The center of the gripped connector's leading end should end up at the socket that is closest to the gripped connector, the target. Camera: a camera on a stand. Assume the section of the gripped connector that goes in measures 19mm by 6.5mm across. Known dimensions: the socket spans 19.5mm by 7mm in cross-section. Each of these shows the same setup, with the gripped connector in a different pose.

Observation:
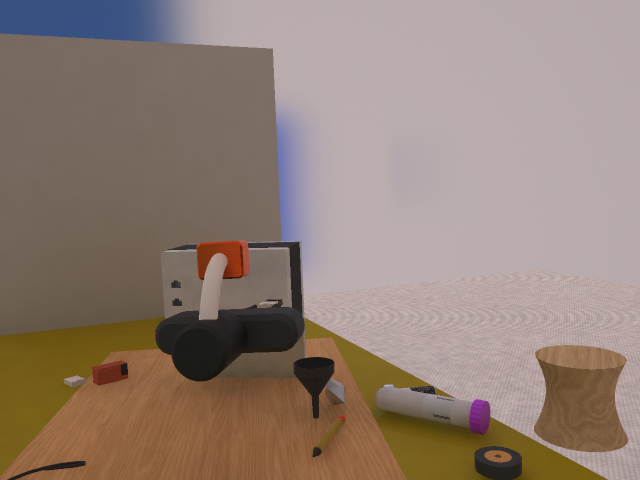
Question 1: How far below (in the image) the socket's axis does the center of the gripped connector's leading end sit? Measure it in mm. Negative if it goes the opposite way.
-1.9

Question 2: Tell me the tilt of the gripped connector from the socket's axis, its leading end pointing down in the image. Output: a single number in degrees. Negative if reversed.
+4

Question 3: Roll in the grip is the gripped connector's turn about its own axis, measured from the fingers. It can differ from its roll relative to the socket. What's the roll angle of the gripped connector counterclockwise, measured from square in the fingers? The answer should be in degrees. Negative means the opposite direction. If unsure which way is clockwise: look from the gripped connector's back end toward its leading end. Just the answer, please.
0

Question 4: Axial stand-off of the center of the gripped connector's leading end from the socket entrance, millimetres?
Unclear at this size: roughly 10 to 80 mm. A closer look would settle it.

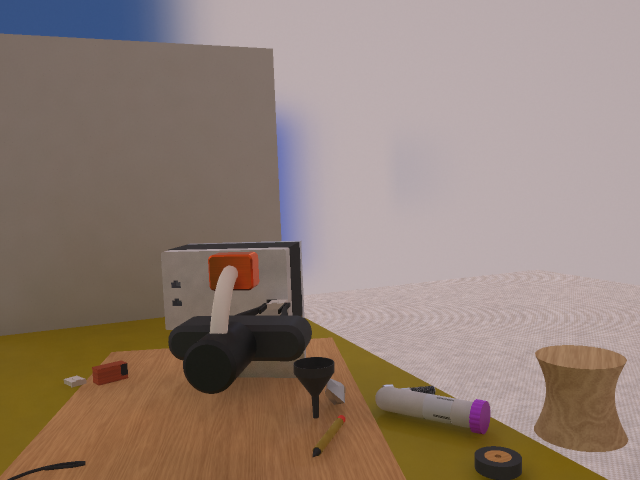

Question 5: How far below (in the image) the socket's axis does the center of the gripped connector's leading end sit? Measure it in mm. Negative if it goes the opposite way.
-0.6

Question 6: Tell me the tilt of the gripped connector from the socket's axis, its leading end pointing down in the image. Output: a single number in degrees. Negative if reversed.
0

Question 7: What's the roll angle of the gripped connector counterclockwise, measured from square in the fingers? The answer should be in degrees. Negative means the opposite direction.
+2

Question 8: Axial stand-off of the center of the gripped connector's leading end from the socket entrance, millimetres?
Unclear at this size: roughly 0 to 61 mm. A closer look would settle it.

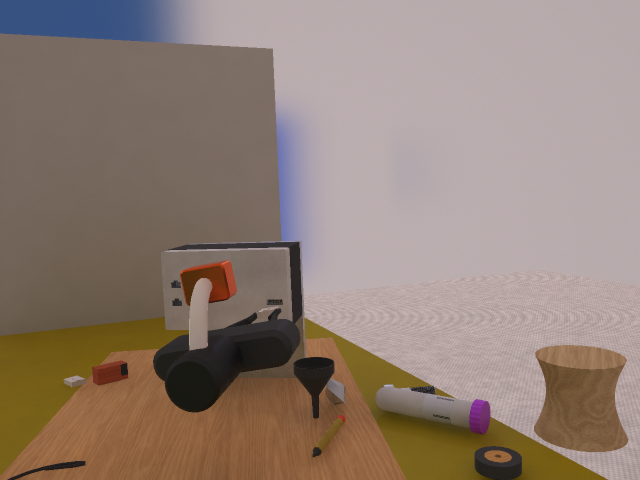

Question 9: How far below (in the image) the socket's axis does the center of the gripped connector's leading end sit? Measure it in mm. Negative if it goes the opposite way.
+4.8

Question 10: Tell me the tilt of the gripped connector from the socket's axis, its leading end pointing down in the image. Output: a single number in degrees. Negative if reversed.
+2

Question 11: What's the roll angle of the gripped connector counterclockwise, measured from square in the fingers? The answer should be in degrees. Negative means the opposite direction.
0

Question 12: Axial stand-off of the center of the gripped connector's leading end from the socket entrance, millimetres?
Unclear at this size: roughly 9 to 80 mm. A closer look would settle it.

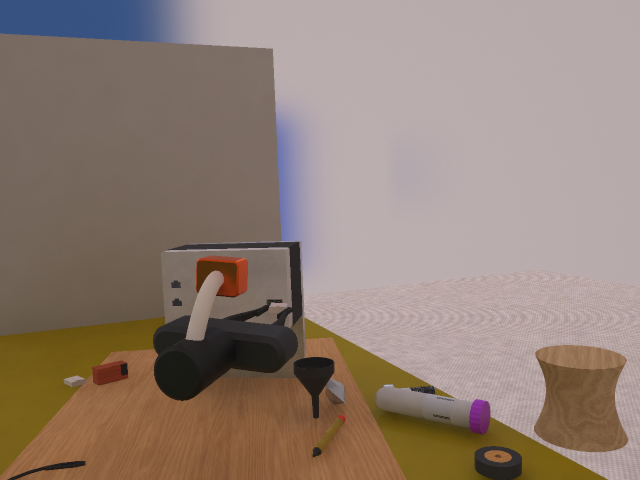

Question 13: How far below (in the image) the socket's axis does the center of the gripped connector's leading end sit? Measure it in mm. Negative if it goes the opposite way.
+1.6

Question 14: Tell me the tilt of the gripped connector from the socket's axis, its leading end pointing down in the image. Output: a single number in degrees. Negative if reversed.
+1

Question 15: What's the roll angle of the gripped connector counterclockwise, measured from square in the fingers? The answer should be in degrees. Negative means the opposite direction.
0

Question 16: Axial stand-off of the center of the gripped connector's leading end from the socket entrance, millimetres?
Unclear at this size: roughly 0 to 70 mm. A closer look would settle it.

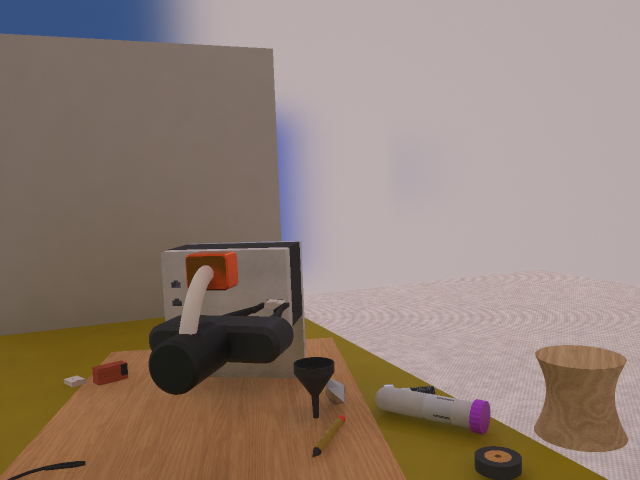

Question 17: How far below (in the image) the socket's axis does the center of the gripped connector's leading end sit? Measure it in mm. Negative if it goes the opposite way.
-2.0

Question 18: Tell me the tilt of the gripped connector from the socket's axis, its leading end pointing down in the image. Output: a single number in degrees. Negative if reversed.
+2

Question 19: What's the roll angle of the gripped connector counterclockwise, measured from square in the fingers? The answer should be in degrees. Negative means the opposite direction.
-6

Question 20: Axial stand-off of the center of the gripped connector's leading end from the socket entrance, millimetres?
Unclear at this size: roughly 0 to 69 mm. A closer look would settle it.

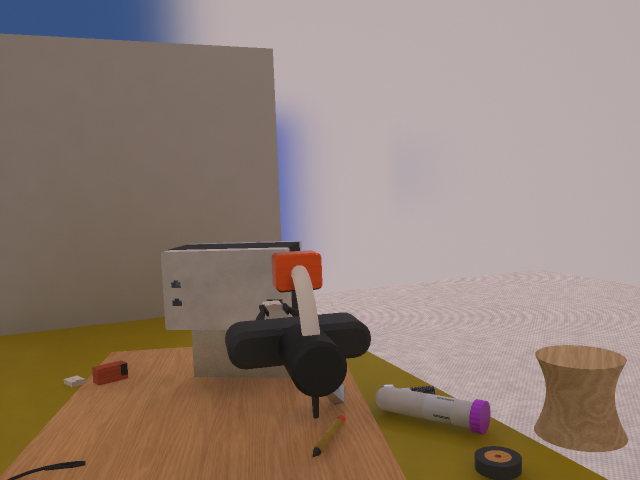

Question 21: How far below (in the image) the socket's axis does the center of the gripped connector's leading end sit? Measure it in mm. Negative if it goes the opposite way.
-2.6

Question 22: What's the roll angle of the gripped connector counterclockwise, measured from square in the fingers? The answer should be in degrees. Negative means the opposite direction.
0

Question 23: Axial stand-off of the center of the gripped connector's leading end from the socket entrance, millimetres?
Unclear at this size: roughly 9 to 80 mm. A closer look would settle it.

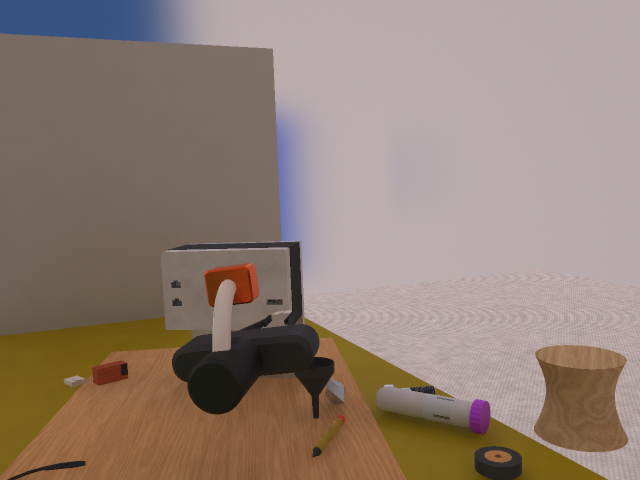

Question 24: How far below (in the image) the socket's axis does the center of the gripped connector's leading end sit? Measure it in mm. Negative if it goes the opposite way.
+8.9

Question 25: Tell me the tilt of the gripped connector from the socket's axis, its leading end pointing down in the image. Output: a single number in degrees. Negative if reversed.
+4

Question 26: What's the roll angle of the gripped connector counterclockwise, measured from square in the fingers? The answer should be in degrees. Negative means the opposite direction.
0

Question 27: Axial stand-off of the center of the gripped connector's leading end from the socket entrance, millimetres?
Unclear at this size: roughly 8 to 78 mm. A closer look would settle it.

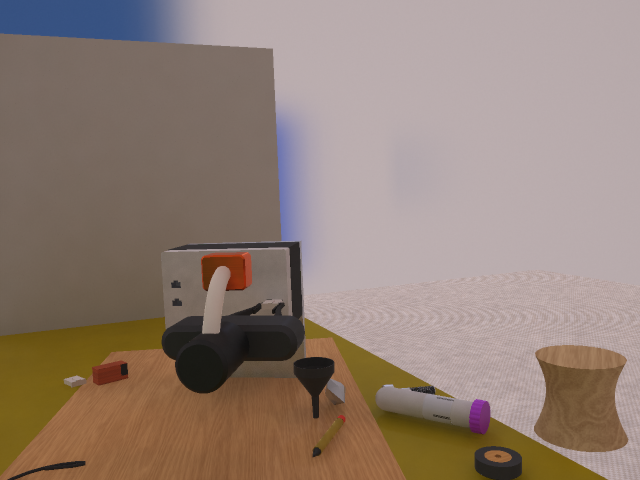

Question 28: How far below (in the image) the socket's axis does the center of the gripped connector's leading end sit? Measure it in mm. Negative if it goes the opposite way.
0.0

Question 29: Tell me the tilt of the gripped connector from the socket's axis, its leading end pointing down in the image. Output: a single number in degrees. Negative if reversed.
0

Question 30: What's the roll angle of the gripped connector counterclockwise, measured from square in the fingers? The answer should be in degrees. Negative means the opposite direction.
0

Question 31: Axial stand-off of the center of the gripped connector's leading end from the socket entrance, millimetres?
Unclear at this size: roughly 0 to 59 mm. A closer look would settle it.
